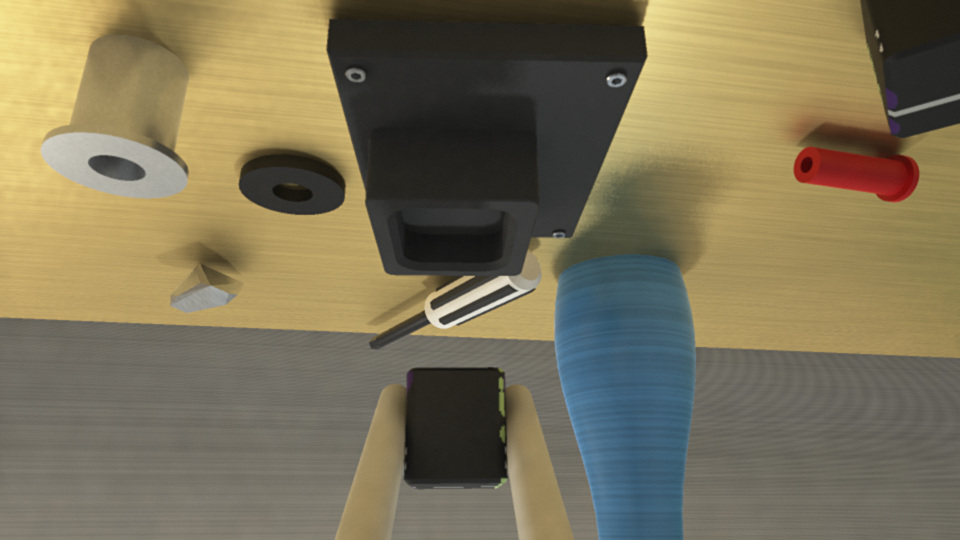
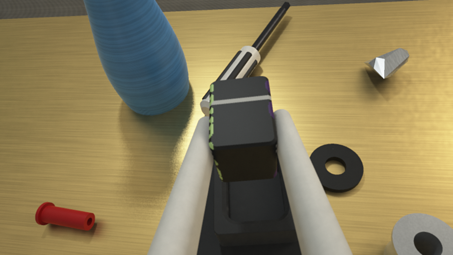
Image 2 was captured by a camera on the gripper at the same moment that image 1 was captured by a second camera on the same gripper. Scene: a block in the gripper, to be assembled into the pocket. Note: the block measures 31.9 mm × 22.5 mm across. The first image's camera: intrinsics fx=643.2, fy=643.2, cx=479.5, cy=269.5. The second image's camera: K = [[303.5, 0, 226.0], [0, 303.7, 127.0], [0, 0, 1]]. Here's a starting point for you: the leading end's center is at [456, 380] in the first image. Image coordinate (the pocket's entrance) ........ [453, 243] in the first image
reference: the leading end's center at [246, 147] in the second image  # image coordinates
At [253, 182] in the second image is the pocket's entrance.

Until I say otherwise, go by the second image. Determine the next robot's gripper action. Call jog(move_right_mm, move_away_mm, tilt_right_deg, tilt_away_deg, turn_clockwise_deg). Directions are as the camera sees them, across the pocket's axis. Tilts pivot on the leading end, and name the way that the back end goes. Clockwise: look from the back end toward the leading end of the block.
jog(1.2, 2.1, 0, 0, 0)
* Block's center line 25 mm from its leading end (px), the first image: [455, 486]
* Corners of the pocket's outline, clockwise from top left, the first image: [392, 211], [512, 212], [501, 269], [404, 268]
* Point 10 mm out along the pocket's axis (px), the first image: [452, 277]
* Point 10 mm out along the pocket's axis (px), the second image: [252, 173]
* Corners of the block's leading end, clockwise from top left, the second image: [221, 121], [267, 116], [275, 177], [222, 181]
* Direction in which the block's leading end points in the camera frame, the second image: [0.13, 0.59, 0.79]
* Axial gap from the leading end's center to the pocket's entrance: 37.9 mm
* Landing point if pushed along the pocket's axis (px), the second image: [251, 186]
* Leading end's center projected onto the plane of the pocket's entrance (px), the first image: [457, 240]
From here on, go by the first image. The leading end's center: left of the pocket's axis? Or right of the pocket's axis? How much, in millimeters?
Right, 1.1 mm
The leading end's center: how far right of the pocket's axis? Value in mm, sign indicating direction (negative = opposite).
1.1
